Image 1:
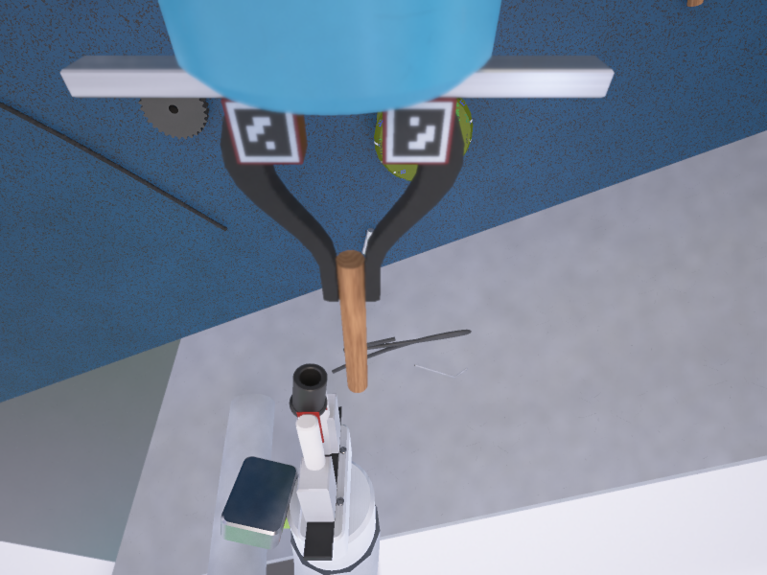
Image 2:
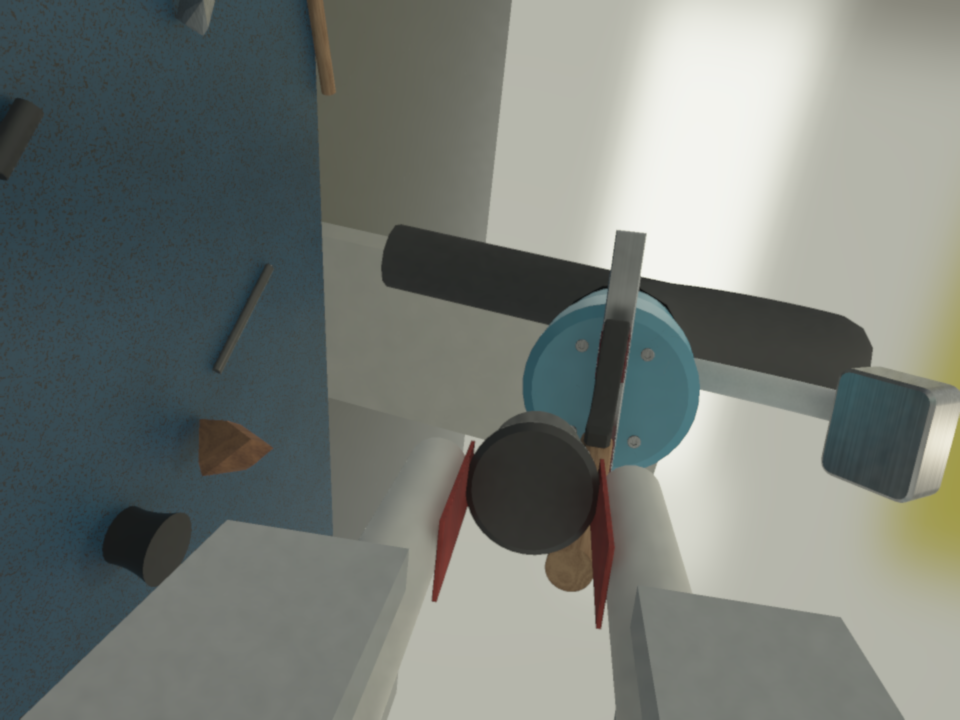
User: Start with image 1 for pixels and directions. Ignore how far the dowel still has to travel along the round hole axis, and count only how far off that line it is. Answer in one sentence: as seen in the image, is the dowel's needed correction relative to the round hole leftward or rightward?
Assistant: Its needed correction is leftward.
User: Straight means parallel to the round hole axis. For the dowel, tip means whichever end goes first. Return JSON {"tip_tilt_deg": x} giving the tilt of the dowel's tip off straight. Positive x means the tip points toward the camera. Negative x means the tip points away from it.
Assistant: {"tip_tilt_deg": -6}
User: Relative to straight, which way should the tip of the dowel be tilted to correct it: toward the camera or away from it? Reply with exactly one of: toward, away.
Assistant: toward
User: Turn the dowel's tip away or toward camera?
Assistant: toward
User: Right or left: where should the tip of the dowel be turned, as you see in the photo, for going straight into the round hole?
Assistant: left
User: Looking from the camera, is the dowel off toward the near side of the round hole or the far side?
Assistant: Near side
